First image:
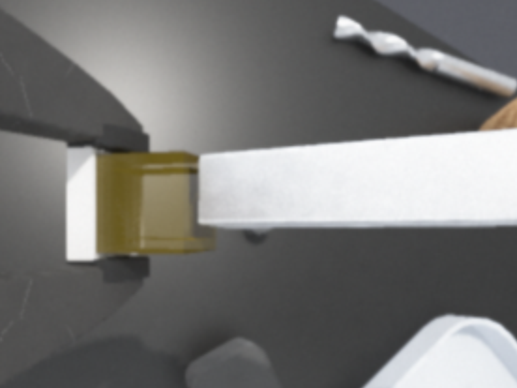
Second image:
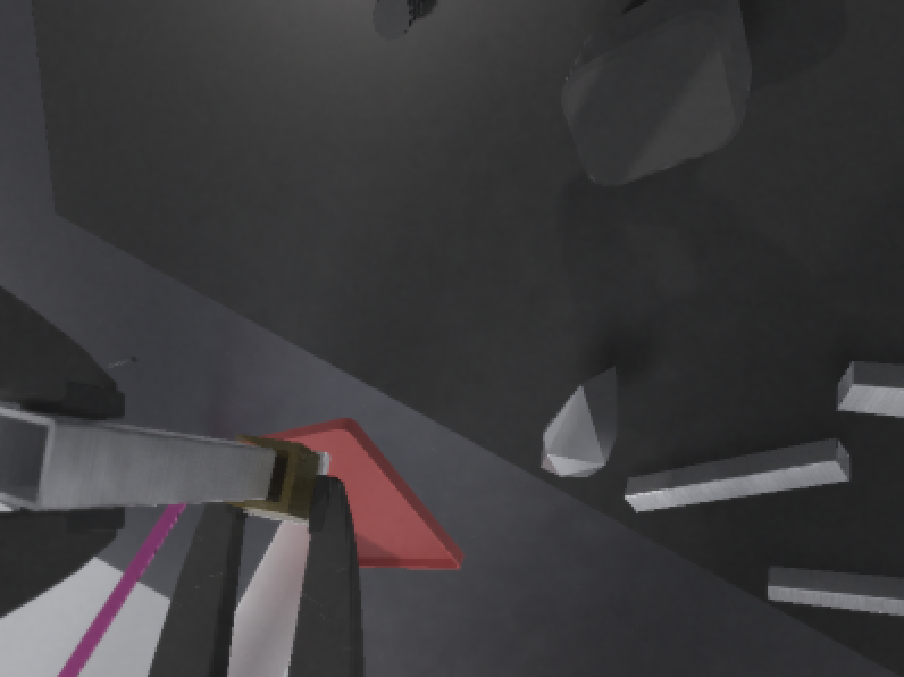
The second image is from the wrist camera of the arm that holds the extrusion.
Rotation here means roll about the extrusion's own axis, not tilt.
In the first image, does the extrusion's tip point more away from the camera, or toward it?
Away

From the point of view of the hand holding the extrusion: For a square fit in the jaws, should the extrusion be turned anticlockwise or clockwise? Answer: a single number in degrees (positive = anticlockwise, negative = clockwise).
12

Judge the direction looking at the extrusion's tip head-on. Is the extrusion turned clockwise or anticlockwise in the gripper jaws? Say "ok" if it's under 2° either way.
Anticlockwise
